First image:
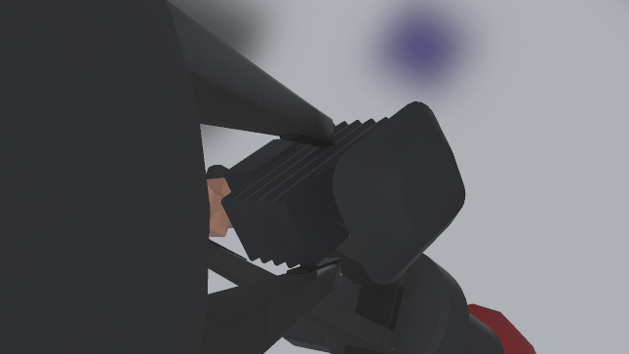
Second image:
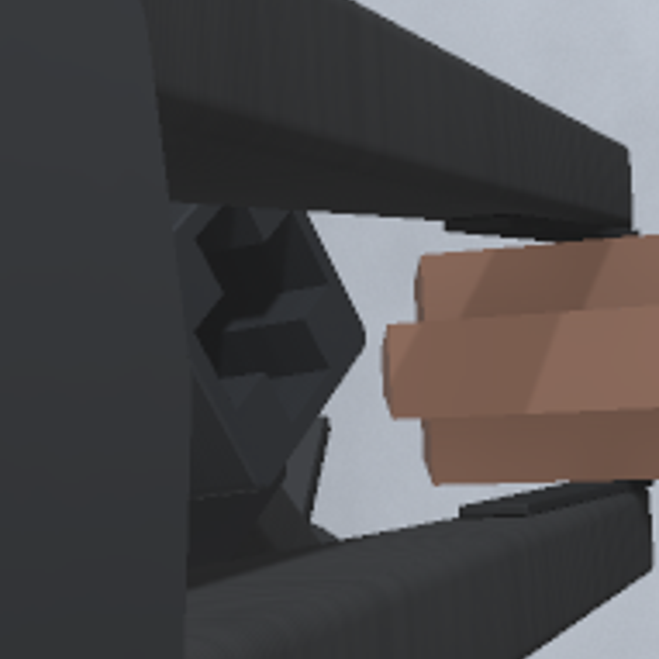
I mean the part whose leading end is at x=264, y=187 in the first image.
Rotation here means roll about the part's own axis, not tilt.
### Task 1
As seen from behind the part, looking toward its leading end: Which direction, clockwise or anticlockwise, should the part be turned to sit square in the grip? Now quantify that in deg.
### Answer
Clockwise, 29°
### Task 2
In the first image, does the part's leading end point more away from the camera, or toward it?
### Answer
Away
